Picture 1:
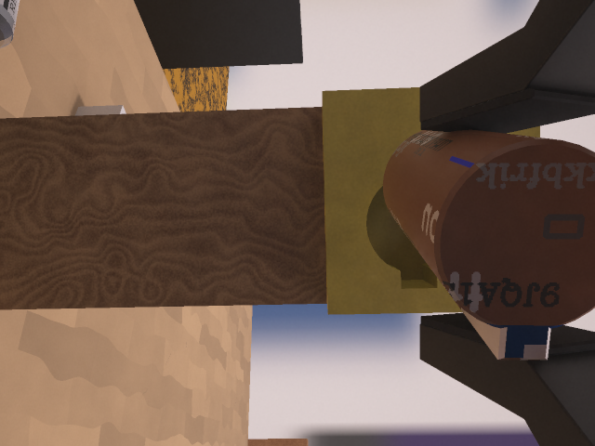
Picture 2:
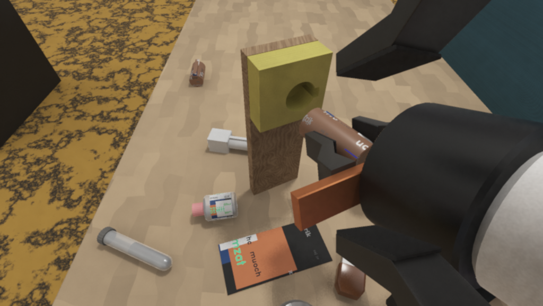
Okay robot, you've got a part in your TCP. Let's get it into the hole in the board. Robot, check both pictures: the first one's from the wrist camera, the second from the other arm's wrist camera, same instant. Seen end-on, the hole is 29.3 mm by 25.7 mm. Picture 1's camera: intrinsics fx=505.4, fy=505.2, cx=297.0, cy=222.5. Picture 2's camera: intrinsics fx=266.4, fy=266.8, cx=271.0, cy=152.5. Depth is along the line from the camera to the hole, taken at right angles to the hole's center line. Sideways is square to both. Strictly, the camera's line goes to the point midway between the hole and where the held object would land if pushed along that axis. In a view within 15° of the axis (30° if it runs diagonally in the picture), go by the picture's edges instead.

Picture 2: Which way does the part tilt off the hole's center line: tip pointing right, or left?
left
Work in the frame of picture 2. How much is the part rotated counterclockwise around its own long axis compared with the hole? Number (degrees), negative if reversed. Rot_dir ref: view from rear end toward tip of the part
-2
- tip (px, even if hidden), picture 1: [439, 183]
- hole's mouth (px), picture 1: [417, 223]
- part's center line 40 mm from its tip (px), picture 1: [518, 230]
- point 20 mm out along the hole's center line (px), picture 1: [435, 223]
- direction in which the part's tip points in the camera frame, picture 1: [0.03, -0.22, 0.98]
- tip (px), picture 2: [310, 121]
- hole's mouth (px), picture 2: [300, 97]
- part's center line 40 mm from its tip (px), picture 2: [356, 155]
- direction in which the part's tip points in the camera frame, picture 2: [-0.63, -0.58, 0.52]
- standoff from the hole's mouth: 26.6 mm
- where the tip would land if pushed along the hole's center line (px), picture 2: [291, 100]
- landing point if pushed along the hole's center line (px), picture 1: [414, 191]
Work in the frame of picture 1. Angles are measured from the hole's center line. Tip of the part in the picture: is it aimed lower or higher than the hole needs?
higher
